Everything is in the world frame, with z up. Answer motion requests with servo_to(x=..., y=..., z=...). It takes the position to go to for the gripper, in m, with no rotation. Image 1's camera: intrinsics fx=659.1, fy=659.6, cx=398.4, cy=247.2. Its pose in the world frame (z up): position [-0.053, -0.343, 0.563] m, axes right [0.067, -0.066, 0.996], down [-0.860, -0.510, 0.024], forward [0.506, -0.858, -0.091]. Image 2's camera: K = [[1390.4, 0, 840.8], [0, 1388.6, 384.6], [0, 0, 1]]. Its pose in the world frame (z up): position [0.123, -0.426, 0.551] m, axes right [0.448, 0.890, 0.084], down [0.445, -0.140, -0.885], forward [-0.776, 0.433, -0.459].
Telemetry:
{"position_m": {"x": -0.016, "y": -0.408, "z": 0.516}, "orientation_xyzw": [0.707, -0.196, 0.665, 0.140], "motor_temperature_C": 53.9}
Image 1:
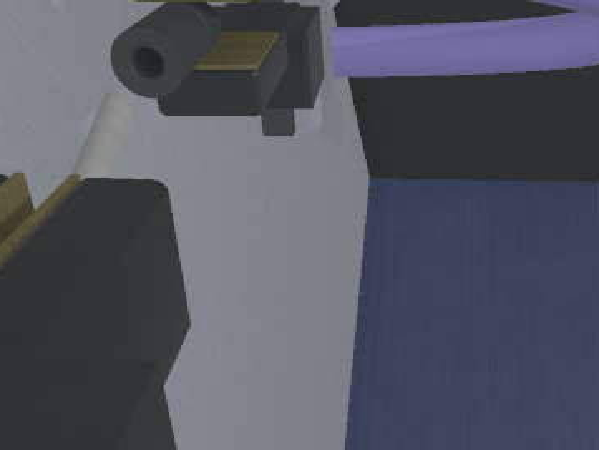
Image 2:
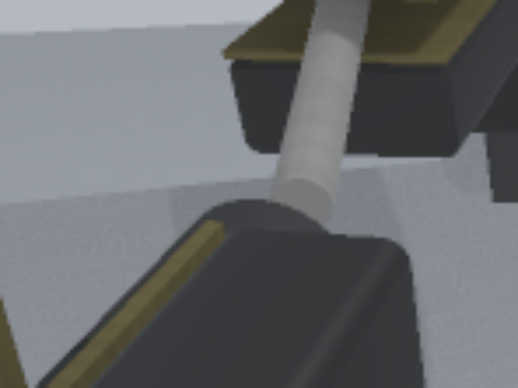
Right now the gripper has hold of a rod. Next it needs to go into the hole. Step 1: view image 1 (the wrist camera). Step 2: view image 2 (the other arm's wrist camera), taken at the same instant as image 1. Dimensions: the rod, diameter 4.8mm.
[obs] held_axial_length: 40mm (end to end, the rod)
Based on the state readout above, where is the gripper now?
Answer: {"x": -0.016, "y": -0.408, "z": 0.516}
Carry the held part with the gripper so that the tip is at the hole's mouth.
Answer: servo_to(x=-0.004, y=-0.412, z=0.515)
